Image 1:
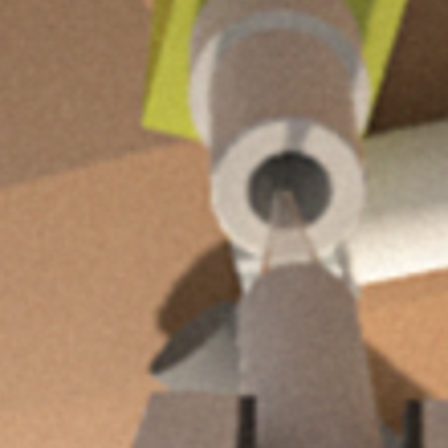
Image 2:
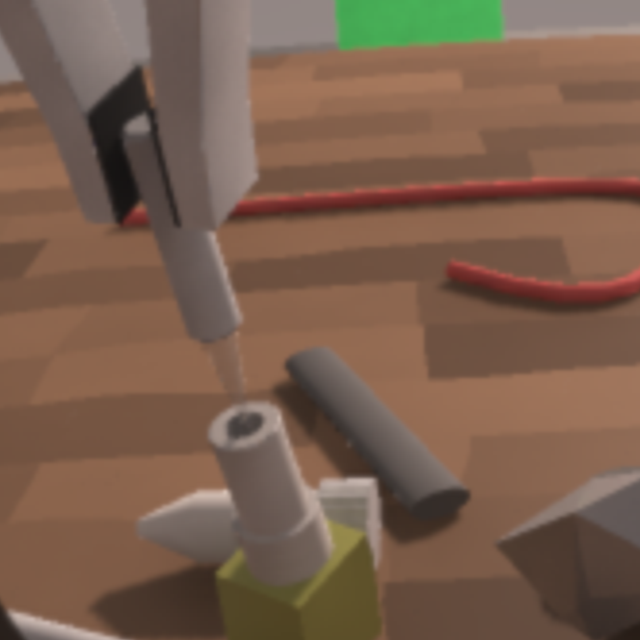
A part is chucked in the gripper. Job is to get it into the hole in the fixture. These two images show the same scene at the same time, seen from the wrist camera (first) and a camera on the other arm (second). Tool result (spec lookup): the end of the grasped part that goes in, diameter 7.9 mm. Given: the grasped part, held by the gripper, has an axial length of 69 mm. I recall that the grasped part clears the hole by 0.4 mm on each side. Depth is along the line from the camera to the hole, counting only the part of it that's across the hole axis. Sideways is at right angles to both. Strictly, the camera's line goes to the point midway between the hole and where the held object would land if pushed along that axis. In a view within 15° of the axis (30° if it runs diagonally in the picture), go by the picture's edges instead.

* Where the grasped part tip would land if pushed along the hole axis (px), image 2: [247, 423]
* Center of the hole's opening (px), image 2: [243, 424]
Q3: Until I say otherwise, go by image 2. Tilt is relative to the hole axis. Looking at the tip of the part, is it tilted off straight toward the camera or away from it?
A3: Toward
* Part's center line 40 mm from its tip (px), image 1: [309, 407]
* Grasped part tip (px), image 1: [282, 195]
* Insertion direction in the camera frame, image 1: [-0.06, -0.55, 0.83]
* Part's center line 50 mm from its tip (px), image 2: [177, 213]
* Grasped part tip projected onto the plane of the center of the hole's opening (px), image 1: [282, 195]
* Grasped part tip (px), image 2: [247, 423]
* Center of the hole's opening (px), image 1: [289, 191]
